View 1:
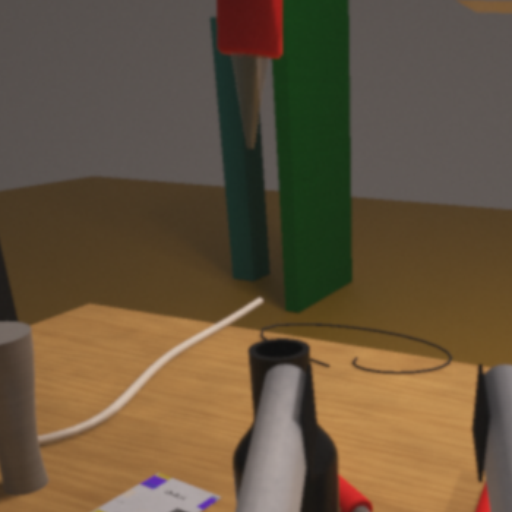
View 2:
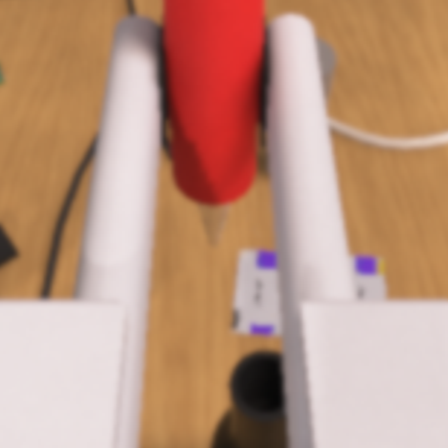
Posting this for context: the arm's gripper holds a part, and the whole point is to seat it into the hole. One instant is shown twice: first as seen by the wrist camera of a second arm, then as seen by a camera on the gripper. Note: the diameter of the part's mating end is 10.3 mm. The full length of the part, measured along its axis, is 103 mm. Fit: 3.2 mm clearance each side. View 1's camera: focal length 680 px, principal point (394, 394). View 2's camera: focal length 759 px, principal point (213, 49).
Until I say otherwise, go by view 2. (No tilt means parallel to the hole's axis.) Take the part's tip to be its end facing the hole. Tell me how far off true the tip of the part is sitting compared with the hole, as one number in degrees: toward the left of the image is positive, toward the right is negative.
4°
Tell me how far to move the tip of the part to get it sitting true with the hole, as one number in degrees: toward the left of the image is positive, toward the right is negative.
-4°
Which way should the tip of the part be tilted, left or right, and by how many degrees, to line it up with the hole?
Right, 4 degrees
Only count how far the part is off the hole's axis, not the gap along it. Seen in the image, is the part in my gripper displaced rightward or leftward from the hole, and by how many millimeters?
Leftward, 10.4 mm
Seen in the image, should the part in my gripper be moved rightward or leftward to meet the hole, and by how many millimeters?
Rightward, 10.4 mm
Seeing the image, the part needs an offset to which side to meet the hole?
The right
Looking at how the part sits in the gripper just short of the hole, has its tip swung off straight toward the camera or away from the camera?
Its tip has swung 2° away from the camera.
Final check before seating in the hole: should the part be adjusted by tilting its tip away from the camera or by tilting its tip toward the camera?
It should be adjusted by tilting its tip 2° toward the camera.
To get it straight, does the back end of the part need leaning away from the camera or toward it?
Away from the camera
